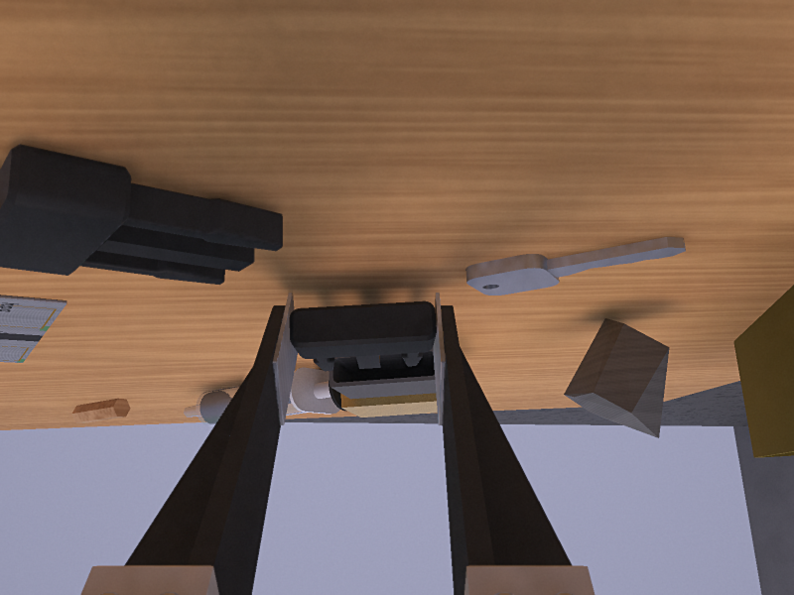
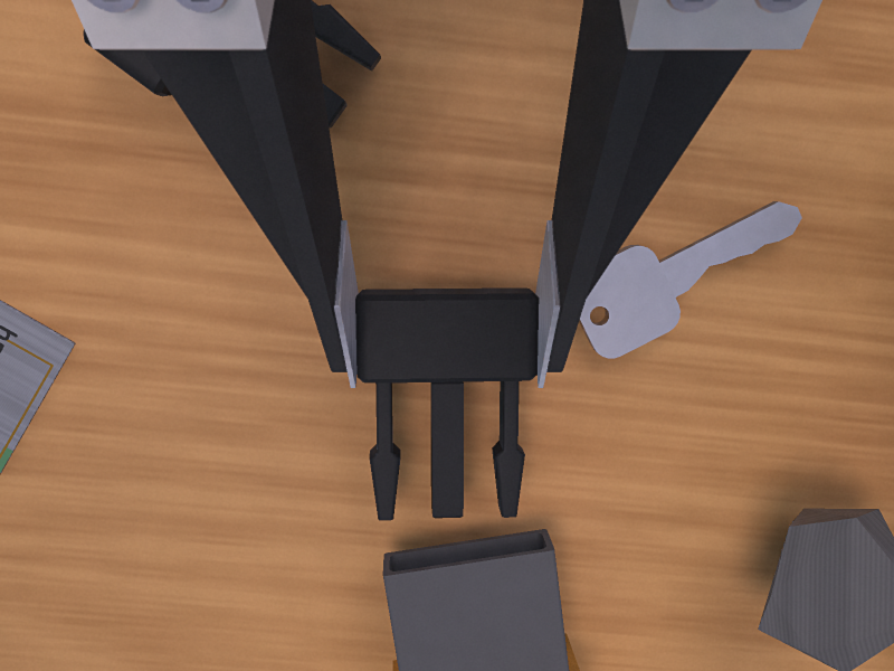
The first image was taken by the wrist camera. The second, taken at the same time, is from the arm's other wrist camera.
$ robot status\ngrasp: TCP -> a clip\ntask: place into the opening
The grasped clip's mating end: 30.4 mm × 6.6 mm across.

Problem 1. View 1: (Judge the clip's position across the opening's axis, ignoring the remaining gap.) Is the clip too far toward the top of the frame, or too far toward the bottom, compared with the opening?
Too far toward the top
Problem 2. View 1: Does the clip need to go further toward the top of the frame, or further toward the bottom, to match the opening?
Further toward the bottom
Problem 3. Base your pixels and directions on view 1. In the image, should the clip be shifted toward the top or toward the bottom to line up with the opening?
Toward the bottom
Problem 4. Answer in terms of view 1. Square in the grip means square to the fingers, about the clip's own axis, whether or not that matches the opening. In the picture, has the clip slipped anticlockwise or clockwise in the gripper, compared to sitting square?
anticlockwise
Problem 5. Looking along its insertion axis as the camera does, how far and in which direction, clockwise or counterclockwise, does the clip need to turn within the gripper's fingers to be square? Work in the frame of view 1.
It needs to turn 3° clockwise in the fingers.
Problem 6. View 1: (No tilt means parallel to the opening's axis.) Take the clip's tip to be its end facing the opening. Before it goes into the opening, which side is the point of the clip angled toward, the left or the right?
It's angled toward the left.
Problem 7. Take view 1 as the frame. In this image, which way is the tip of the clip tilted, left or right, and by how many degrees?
Left, 8 degrees
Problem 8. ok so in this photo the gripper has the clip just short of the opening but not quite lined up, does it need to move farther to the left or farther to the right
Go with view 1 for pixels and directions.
farther to the right
